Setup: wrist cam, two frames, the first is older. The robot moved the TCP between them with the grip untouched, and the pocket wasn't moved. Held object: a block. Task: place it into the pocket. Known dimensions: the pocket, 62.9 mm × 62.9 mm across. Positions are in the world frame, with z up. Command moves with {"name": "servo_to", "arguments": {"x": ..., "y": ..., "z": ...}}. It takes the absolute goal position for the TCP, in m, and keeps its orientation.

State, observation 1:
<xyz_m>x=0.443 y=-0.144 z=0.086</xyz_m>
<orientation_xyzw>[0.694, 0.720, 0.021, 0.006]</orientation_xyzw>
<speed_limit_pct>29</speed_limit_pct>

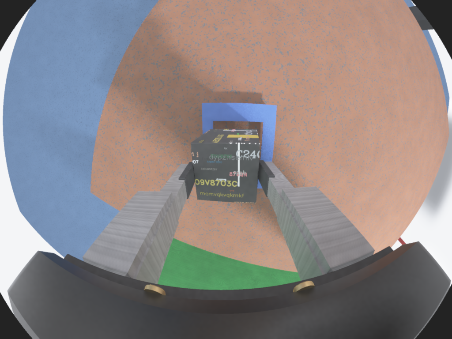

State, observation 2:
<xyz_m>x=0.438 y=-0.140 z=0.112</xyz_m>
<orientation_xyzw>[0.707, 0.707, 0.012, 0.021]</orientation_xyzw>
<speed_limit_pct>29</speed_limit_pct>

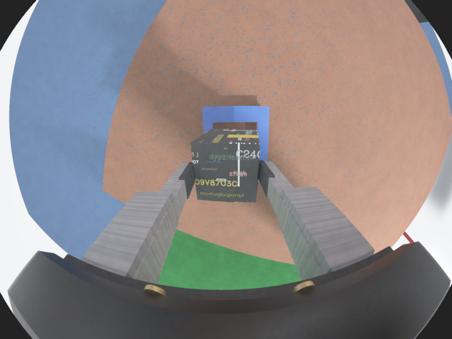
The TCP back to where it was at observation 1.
{"name": "servo_to", "arguments": {"x": 0.443, "y": -0.144, "z": 0.086}}
